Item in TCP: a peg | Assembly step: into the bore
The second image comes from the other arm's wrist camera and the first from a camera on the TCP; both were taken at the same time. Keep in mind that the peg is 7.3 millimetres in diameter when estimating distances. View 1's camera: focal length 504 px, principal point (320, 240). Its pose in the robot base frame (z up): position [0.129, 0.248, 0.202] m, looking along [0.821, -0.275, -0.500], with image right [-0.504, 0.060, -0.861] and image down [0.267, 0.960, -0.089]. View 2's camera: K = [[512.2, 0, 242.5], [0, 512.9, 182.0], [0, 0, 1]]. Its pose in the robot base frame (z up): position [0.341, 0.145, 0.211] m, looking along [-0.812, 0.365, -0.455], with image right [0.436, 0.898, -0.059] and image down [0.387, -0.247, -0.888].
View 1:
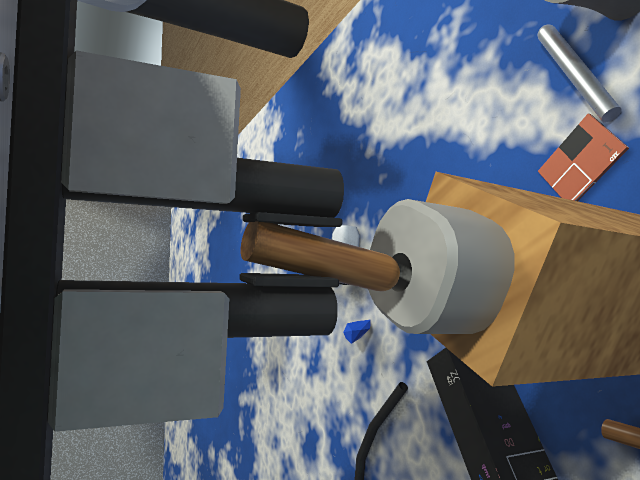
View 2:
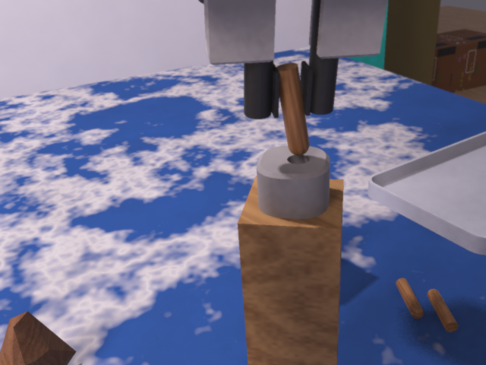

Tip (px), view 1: (395, 276)
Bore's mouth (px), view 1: (399, 272)
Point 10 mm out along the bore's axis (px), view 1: (357, 269)
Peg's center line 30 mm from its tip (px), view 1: (254, 240)
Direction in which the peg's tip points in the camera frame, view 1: [0.85, 0.23, 0.46]
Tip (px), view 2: (300, 154)
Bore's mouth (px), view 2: (298, 159)
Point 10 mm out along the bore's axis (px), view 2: (298, 131)
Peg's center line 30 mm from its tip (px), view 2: (286, 69)
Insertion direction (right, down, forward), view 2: [0.06, 0.89, 0.46]
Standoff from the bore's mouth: 1 mm
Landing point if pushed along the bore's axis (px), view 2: (300, 158)
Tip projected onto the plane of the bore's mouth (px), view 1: (401, 276)
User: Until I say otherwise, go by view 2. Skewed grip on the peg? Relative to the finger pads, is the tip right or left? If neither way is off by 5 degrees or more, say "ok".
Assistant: Right
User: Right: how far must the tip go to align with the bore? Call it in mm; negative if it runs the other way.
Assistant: -1
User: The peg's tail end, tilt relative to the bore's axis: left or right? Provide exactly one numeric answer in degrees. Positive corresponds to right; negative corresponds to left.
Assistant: -8
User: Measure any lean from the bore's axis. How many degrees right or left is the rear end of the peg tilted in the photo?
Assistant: 8° left.
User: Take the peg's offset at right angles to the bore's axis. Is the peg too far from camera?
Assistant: Yes
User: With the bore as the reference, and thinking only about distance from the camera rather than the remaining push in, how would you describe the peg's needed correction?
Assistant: Closer to the camera
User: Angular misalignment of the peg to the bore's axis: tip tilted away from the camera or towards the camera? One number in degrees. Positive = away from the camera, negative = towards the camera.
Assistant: 4
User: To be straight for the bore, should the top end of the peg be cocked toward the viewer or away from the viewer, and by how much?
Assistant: Away from the viewer, 4°
